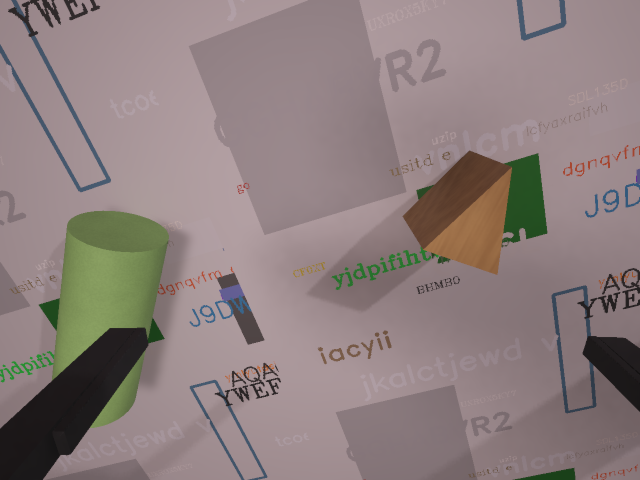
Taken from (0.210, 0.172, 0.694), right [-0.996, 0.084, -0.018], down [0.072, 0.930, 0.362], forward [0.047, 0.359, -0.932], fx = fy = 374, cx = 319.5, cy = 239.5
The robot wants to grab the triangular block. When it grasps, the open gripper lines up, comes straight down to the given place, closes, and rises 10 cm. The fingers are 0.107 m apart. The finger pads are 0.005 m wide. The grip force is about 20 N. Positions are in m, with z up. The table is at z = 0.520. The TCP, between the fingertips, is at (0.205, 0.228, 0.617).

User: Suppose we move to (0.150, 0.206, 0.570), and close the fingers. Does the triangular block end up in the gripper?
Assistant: No.

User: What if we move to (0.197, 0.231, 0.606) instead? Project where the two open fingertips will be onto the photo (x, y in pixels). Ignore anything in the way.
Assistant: (197, 319) and (587, 327)

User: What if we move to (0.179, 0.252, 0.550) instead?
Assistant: (290, 284) and (539, 289)
